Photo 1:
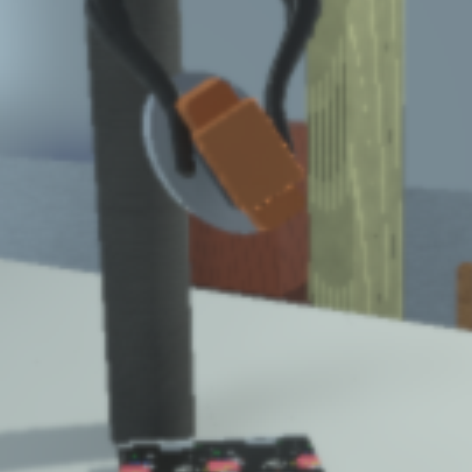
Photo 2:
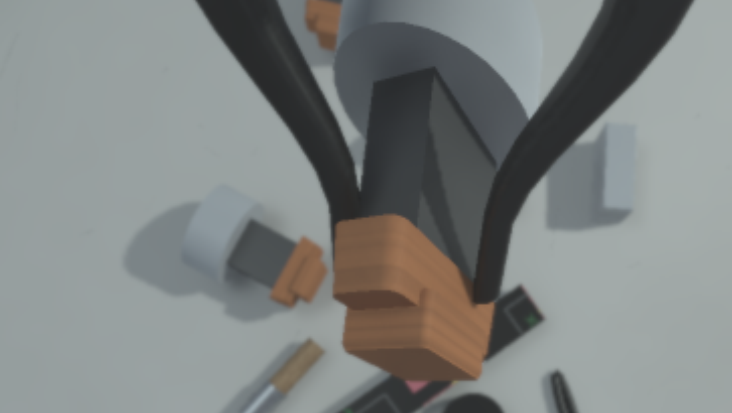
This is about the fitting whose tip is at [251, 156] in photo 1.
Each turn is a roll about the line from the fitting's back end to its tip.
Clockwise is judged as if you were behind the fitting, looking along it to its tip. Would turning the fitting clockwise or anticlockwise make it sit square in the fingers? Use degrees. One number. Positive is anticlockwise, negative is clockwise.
30
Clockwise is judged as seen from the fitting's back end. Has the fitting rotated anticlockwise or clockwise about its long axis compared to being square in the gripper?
clockwise
